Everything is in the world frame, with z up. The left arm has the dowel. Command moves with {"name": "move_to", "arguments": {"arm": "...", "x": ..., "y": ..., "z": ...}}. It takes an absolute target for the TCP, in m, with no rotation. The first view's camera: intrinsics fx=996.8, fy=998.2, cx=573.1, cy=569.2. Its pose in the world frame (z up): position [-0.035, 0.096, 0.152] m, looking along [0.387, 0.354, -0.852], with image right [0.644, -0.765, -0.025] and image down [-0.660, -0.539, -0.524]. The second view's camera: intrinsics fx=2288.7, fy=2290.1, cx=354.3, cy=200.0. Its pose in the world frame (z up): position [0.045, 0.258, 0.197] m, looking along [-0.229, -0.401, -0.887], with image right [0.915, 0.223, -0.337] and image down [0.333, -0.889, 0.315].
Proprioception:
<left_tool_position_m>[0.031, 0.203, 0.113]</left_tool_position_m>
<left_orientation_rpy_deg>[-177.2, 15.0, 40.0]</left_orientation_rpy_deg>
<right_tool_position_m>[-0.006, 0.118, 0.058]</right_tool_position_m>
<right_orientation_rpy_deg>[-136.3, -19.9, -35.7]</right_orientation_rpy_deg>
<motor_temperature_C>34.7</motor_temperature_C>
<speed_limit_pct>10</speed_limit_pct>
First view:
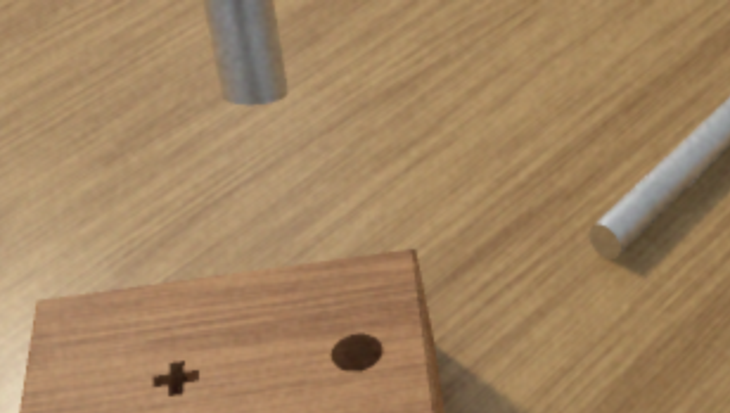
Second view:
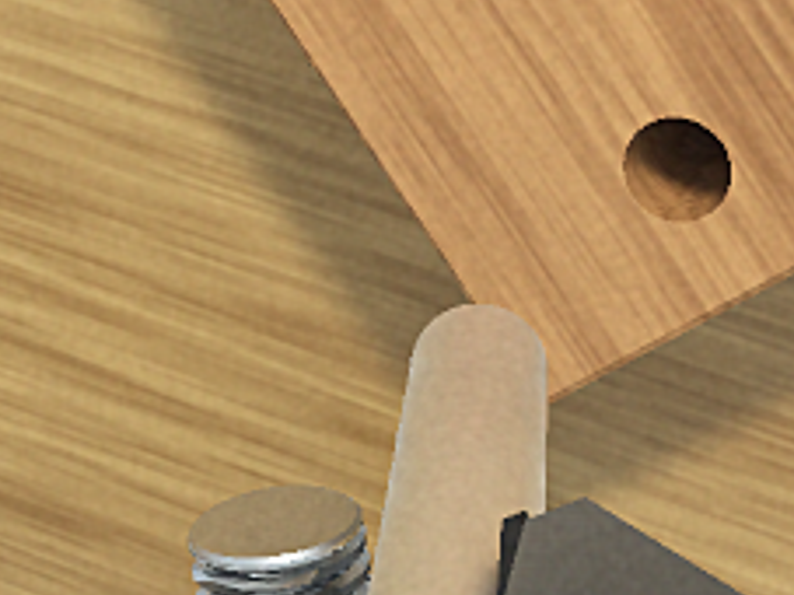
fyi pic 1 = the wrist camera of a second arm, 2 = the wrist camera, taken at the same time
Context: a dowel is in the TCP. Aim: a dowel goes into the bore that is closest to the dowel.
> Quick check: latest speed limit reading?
10%
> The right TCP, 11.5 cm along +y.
{"name": "move_to", "arguments": {"arm": "right", "x": -0.006, "y": 0.233, "z": 0.058}}
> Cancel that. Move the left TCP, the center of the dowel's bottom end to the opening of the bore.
{"name": "move_to", "arguments": {"arm": "left", "x": 0.033, "y": 0.201, "z": 0.068}}
